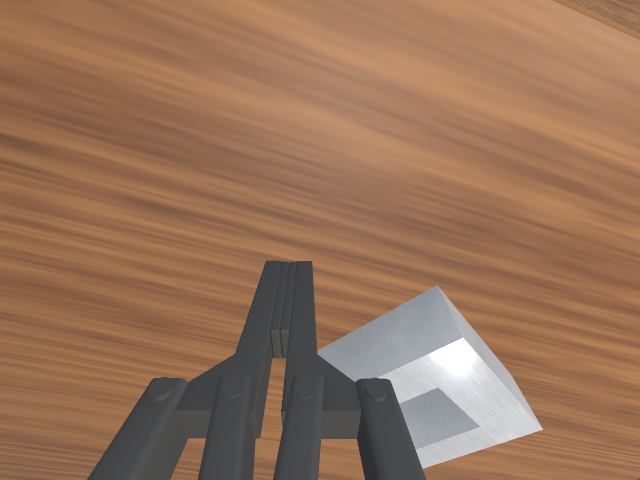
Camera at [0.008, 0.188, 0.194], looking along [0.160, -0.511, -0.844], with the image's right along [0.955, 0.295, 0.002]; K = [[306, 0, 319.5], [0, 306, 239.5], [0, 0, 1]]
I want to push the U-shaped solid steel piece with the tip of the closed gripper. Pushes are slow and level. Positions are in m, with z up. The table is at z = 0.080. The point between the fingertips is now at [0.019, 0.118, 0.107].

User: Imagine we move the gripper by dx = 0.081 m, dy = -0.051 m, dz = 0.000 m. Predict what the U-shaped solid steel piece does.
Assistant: It slides along with almost no turn.
